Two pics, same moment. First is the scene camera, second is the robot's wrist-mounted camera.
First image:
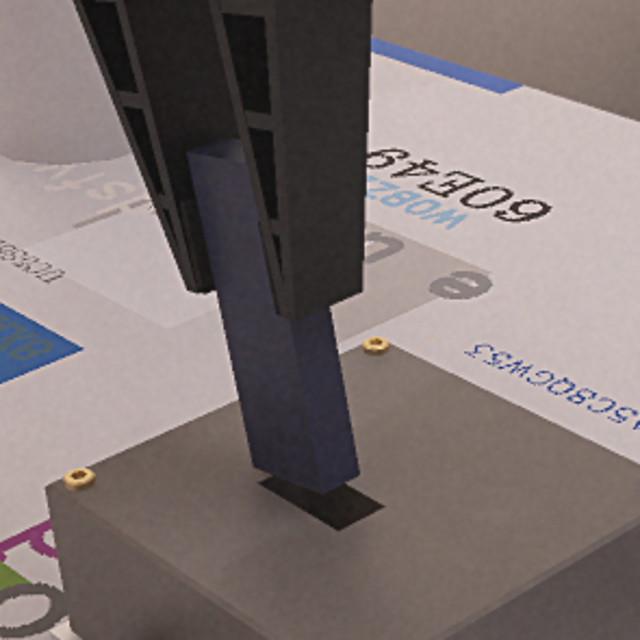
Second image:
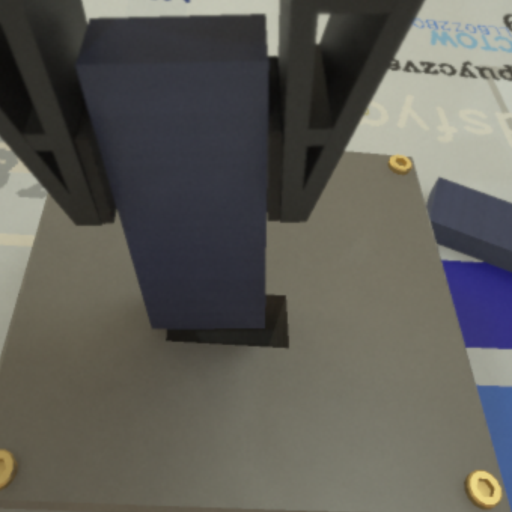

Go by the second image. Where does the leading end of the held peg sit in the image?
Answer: [209, 306]

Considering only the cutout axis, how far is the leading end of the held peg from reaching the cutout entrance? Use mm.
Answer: 3.8 mm

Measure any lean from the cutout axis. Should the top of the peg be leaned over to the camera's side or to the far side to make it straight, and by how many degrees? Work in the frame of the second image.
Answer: To the far side, 2 degrees.

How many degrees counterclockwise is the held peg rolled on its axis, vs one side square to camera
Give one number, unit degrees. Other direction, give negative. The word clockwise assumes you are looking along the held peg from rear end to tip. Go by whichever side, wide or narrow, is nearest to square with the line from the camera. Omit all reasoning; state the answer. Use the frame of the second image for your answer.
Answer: -8

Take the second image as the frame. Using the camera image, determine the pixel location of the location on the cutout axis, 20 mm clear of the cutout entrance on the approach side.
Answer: [239, 266]

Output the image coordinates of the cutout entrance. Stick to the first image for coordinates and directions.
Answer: [320, 494]

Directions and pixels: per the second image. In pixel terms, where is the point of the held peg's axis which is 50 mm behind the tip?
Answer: [187, 141]

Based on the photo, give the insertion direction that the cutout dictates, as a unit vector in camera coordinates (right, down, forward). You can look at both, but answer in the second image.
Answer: [-0.12, 0.67, 0.73]

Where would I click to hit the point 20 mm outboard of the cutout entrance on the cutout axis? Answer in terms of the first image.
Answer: [314, 411]

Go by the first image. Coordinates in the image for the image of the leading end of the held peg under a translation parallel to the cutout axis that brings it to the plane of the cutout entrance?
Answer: [307, 486]

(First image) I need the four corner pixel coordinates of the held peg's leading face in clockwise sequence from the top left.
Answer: [253, 467], [290, 449], [360, 475], [322, 494]

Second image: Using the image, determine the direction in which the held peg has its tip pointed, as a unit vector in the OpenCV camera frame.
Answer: [0.03, 0.67, 0.74]

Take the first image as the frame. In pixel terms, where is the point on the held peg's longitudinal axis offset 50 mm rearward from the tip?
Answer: [261, 244]

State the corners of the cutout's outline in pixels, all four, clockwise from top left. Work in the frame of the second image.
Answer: [170, 287], [286, 295], [289, 348], [165, 341]

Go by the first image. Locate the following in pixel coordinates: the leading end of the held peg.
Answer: [306, 471]

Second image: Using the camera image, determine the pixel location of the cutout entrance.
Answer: [228, 317]

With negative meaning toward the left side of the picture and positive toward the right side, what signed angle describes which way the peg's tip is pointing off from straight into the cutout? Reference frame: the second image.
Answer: +8°

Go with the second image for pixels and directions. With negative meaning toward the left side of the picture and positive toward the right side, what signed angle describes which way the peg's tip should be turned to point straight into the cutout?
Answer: -8°

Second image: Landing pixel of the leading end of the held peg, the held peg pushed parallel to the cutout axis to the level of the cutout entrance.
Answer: [207, 315]
